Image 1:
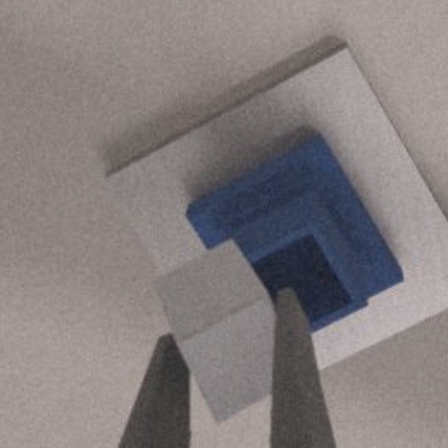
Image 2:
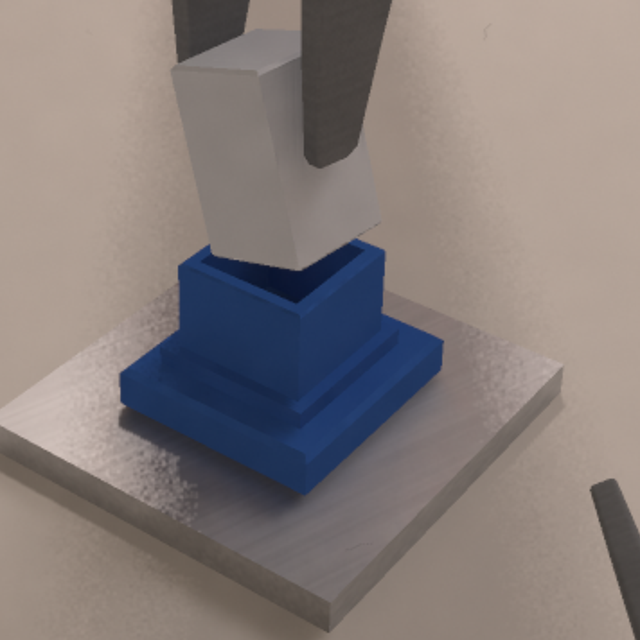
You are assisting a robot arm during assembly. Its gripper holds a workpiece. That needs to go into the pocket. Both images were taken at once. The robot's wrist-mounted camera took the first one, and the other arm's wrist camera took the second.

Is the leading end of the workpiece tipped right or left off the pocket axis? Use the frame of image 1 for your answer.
Left

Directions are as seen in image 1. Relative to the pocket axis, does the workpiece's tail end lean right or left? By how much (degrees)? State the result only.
Right, 15.6 degrees

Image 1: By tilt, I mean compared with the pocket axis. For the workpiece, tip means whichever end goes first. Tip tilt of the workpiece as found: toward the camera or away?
As found, the tip is tilted 8.2° away from the camera.

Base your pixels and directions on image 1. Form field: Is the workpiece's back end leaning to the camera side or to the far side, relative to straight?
The back end leans 8.2° to the camera side.

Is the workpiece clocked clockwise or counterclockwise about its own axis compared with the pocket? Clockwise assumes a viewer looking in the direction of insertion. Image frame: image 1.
Clockwise

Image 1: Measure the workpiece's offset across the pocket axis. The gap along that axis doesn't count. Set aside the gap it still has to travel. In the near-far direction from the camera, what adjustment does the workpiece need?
Move it farther from the camera.

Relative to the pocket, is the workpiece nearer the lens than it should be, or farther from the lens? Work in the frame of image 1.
Nearer
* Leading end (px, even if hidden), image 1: (209, 295)
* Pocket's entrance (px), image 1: (294, 287)
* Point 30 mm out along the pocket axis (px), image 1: (293, 371)
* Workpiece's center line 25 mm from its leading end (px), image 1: (239, 352)
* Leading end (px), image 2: (297, 241)
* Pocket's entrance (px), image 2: (282, 255)
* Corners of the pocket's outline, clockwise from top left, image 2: (199, 261), (270, 211), (365, 250), (296, 304)
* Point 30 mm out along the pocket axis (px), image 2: (287, 77)
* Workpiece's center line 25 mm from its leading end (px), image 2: (260, 67)
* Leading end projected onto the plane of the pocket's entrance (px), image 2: (295, 322)
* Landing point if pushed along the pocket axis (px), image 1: (215, 261)

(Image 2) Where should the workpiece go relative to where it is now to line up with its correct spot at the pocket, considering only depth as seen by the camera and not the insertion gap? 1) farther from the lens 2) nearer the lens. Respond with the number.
1

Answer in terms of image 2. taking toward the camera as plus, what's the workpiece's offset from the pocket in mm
+16.7 mm
